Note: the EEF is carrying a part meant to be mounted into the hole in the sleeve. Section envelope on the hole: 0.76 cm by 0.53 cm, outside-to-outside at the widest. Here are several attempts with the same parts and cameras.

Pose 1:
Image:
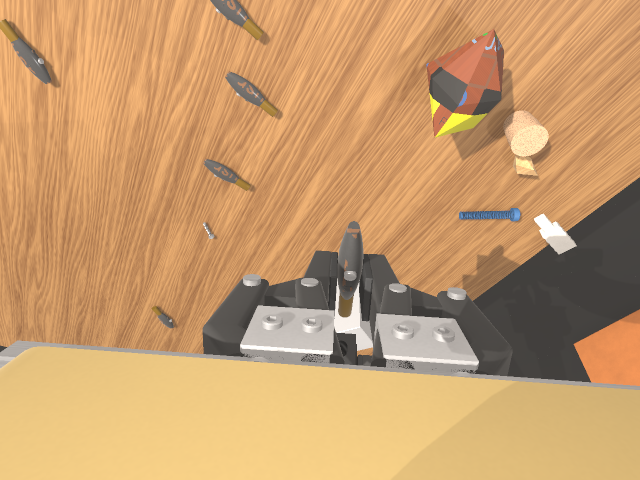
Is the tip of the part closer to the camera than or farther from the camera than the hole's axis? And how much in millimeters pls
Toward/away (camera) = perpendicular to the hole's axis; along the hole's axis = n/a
Farther, 2.1 mm

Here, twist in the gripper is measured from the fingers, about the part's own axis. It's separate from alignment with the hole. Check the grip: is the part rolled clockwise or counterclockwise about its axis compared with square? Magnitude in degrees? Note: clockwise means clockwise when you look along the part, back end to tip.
0.0°

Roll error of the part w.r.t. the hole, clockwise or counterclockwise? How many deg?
0.0°
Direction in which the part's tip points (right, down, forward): [-0.02, 0.68, 0.74]
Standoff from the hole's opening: 28.4 mm

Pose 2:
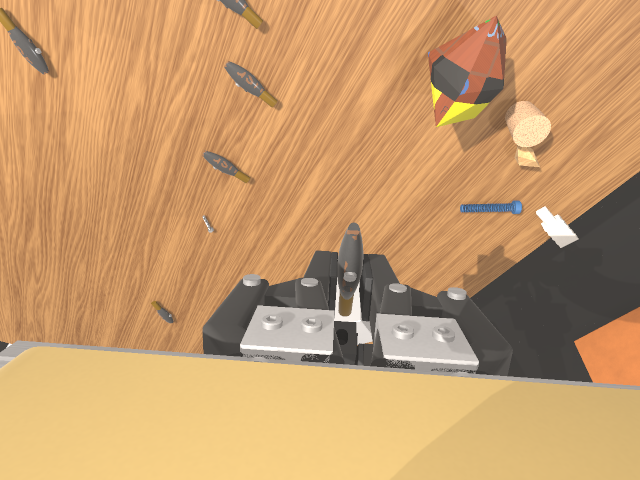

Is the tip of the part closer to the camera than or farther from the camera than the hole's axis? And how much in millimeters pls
0.0 mm

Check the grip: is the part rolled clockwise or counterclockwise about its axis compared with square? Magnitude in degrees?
0.0°

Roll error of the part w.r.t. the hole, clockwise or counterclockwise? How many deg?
0.0°
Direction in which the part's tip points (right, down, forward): [-0.01, 0.66, 0.75]
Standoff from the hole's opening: 22.7 mm
